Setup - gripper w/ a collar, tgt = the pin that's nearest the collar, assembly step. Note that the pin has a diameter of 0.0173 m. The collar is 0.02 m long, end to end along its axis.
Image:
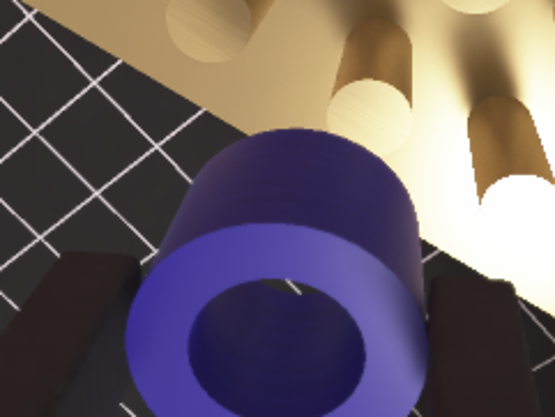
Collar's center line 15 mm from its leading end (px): (283, 316)
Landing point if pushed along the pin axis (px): (330, 112)
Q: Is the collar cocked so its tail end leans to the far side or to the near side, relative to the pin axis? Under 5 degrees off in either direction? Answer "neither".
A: neither
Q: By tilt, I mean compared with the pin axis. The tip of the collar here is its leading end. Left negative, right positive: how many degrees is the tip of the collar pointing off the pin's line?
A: -2°
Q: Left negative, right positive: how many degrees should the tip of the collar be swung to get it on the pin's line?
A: 2°
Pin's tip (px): (369, 119)
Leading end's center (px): (299, 234)
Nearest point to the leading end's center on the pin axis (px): (353, 244)
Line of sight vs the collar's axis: 39 degrees
